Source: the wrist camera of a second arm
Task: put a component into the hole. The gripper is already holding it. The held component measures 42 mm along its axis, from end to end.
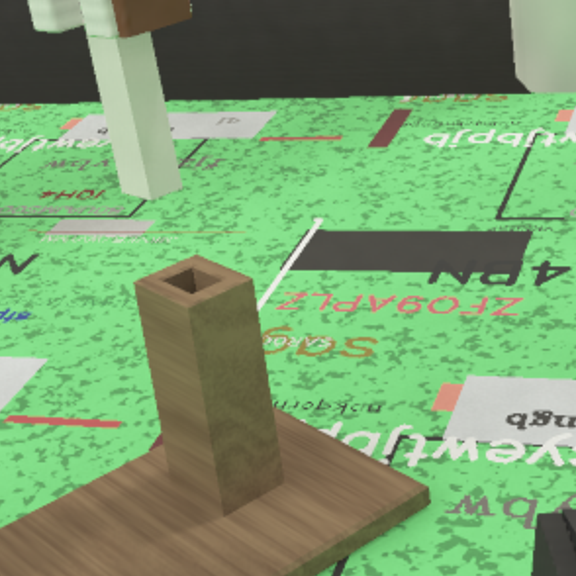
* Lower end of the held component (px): (152, 191)
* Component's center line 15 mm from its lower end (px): (134, 107)
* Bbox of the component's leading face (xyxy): [122, 181, 183, 201]
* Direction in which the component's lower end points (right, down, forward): [0.17, 0.94, 0.30]
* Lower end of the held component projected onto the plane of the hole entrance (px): (168, 279)
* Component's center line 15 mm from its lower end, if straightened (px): (137, 108)
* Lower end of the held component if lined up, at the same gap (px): (177, 190)

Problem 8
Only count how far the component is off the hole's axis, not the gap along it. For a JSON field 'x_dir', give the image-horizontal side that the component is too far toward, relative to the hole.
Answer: left

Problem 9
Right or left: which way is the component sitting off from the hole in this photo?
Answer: left

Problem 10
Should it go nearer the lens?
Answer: Yes

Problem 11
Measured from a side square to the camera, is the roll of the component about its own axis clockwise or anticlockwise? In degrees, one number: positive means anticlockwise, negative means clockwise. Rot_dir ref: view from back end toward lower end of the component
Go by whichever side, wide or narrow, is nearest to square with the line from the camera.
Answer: +30

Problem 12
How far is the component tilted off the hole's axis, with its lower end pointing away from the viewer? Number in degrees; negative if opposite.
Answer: -4

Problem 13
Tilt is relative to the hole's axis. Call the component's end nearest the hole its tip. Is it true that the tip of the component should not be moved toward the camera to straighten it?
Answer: Yes
